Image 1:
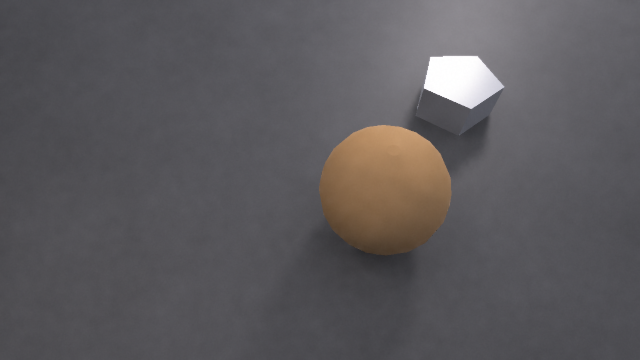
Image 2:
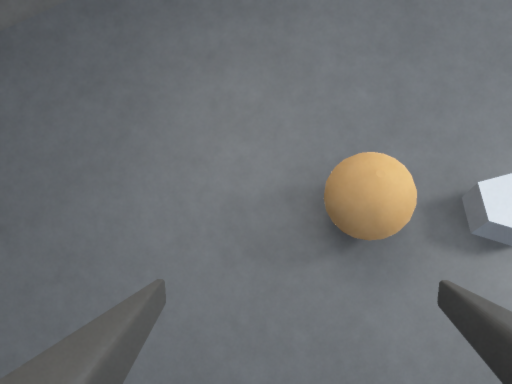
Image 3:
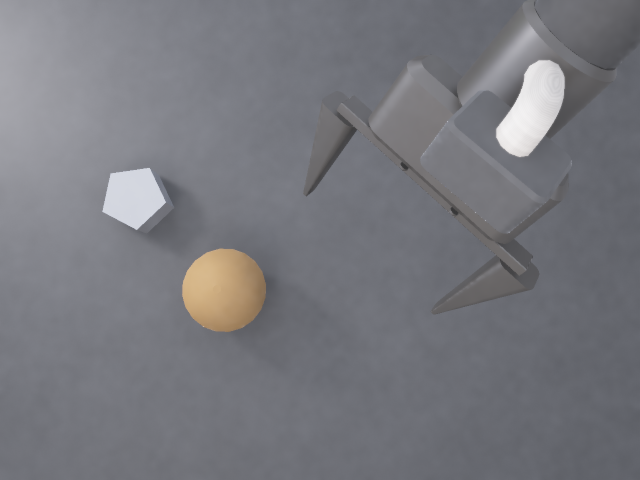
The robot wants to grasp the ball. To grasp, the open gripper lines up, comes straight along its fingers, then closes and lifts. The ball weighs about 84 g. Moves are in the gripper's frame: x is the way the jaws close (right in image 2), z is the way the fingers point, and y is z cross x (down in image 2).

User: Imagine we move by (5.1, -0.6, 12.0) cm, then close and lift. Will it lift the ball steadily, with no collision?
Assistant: Yes
